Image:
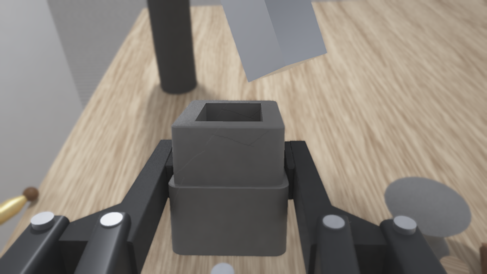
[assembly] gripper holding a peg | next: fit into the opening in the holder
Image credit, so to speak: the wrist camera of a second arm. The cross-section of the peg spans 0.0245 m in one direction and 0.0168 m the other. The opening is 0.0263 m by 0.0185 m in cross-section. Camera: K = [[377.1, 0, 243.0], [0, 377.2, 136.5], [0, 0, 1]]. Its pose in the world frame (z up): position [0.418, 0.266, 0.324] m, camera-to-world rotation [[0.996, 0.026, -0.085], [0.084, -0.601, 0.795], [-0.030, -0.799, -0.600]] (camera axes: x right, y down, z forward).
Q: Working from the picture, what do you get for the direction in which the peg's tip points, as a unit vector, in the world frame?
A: [0.34, -0.47, -0.81]
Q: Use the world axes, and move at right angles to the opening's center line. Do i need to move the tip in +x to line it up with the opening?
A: No
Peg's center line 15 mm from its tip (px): (271,25)
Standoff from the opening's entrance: 11.3 mm
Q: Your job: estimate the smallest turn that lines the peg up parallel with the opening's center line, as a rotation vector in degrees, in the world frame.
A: [9, 19, -7]
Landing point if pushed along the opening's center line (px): (284,101)
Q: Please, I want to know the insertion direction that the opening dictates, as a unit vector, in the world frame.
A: [0.00, -0.36, -0.93]
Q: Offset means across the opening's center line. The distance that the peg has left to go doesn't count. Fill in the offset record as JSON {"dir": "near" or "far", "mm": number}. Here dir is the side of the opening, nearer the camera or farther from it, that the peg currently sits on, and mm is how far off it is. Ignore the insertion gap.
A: {"dir": "far", "mm": 16.2}
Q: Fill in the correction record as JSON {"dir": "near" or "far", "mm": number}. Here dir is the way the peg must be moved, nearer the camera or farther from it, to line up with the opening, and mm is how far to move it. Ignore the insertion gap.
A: {"dir": "near", "mm": 16.2}
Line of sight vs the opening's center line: 78°
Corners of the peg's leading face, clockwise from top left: (248,82), (285,65), (327,53), (285,70)
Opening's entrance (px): (231,111)
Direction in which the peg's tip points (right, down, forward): [0.32, 0.94, 0.08]
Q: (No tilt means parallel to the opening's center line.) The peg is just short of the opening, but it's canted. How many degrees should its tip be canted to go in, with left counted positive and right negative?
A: +20°
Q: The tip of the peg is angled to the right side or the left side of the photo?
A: It is angled to the right side.
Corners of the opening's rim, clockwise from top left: (206,102), (260,103), (262,121), (194,121)
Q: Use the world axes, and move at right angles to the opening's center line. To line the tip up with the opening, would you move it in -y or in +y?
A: -y
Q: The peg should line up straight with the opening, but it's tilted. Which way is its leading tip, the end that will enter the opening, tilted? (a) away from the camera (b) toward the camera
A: b
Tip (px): (285,68)
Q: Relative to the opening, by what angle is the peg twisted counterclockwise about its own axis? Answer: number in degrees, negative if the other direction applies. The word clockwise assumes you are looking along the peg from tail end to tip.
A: 31
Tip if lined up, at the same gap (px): (231,73)
